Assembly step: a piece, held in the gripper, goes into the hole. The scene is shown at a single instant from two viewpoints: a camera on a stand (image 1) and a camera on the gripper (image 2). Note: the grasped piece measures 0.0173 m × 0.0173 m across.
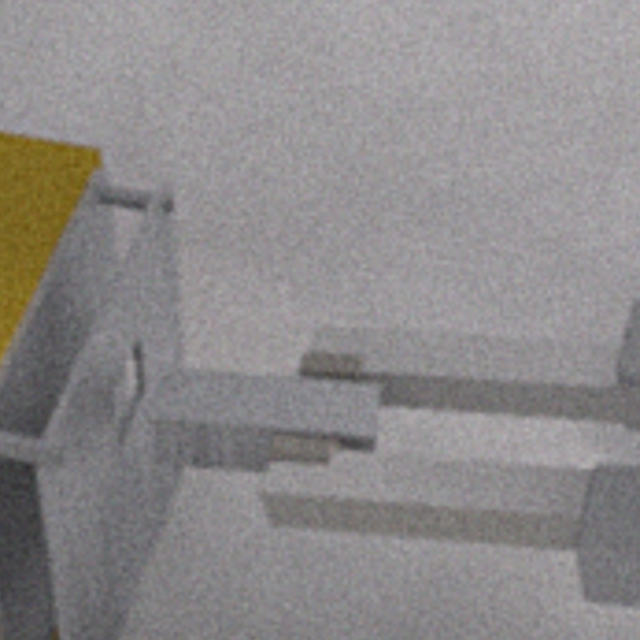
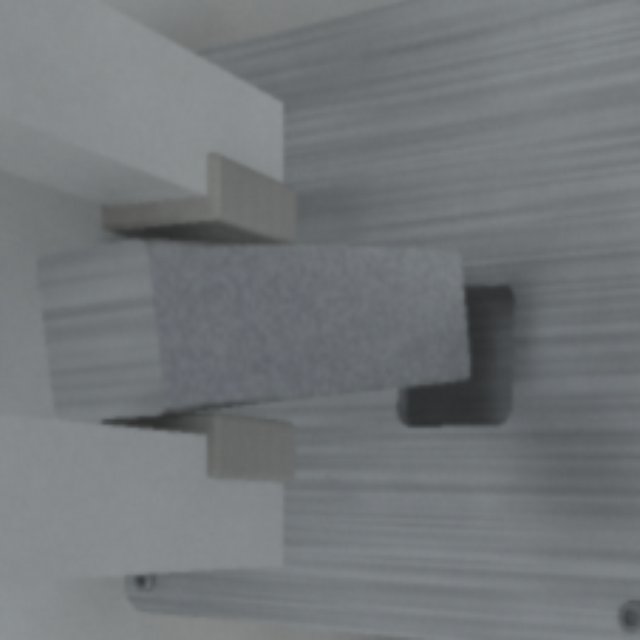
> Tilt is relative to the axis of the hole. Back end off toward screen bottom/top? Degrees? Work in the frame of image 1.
Toward screen top, 6.3°
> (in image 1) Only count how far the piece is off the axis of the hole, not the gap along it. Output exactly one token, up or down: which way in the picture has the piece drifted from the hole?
down
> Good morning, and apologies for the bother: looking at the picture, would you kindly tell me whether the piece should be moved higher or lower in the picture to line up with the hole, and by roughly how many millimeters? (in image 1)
Higher, by 4 mm
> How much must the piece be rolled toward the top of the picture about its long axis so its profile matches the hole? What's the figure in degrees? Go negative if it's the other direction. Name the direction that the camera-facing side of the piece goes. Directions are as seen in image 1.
1.6
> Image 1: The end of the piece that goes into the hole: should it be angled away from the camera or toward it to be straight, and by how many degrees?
Away from the camera, 6.4°
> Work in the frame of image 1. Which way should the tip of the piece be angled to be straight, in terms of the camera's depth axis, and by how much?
Away from the camera, 6.4°
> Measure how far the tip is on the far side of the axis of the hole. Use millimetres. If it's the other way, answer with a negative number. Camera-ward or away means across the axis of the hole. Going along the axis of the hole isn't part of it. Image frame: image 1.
-2
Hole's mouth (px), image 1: (129, 392)
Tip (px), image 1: (155, 414)
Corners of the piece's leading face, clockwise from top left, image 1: (159, 363), (162, 410), (152, 466), (148, 419)
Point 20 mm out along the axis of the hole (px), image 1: (210, 408)
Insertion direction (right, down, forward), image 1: [-0.97, -0.18, 0.15]
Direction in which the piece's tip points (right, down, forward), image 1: [-1.00, -0.08, 0.03]
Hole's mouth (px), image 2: (454, 356)
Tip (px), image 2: (413, 319)
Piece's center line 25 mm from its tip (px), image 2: (285, 325)
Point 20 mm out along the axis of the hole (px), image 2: (363, 339)
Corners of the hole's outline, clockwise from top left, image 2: (399, 290), (515, 280), (511, 426), (396, 427)
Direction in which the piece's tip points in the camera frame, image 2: [0.55, -0.15, 0.82]
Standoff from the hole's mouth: 8 mm
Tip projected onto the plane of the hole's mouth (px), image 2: (447, 327)
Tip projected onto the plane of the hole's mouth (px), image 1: (124, 408)
